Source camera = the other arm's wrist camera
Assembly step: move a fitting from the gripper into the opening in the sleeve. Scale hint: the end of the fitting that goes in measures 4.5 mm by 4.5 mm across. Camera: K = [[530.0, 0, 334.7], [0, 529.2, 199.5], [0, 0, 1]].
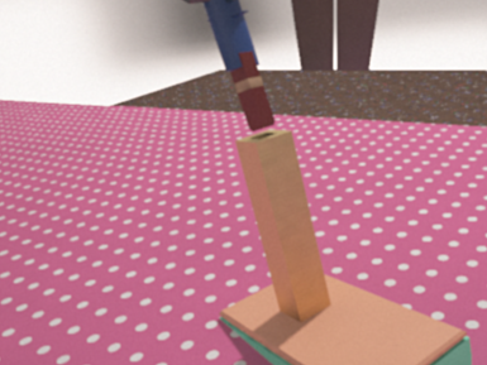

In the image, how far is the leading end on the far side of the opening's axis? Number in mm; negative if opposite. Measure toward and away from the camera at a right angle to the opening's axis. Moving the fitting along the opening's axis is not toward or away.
-2
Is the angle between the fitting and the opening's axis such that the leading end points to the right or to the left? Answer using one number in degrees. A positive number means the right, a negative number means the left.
5
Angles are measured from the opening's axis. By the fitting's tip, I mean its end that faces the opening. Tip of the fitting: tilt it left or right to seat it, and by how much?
Left by 5°
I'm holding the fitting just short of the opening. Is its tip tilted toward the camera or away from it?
Toward the camera.
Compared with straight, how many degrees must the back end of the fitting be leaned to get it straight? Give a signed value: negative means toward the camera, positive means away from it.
-10°
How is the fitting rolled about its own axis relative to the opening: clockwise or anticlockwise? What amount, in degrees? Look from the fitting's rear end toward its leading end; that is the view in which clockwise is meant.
Unclear from this view: probably between 2° anticlockwise and 33° anticlockwise. A closer look or another angle would help.
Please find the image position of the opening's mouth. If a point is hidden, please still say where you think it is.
(263, 135)
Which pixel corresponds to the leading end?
(263, 128)
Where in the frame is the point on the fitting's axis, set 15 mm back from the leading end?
(242, 65)
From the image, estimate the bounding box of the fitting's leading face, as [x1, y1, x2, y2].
[252, 125, 273, 131]
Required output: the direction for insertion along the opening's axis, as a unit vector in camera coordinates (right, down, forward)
[0.19, 0.93, 0.32]
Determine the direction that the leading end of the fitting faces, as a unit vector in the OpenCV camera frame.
[0.30, 0.94, 0.16]
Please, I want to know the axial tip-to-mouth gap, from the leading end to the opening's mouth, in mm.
2 mm
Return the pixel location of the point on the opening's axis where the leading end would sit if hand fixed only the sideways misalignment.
(261, 127)
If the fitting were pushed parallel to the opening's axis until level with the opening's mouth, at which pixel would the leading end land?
(265, 136)
